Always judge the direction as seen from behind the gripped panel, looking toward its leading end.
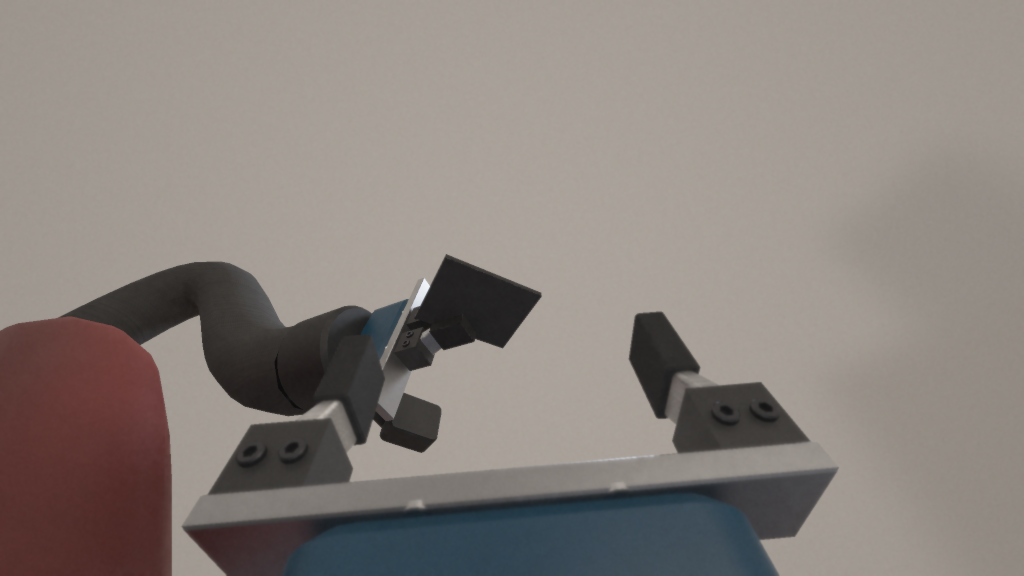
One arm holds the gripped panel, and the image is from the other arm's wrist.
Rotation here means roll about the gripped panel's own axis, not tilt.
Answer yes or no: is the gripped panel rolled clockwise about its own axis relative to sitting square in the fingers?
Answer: yes
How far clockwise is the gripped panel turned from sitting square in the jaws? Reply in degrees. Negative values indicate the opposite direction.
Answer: 6
